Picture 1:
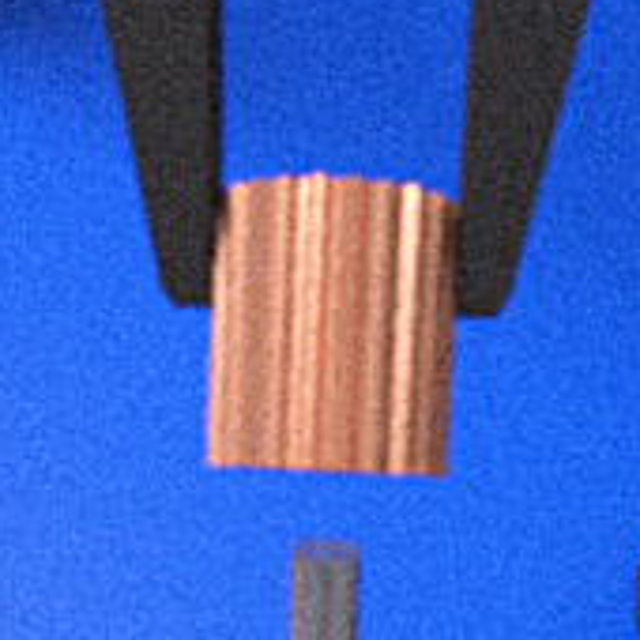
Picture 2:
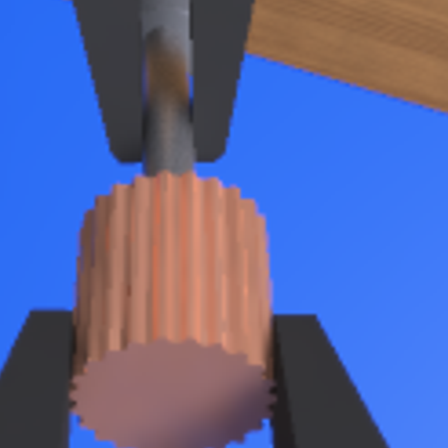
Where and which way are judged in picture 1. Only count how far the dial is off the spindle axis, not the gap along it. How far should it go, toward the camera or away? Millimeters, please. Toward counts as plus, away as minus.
-3.0 mm

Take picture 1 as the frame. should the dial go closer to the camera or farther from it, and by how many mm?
farther from the camera, 3.0 mm

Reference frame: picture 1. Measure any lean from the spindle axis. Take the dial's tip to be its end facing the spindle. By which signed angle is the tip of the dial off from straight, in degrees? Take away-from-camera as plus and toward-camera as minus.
-16.8°
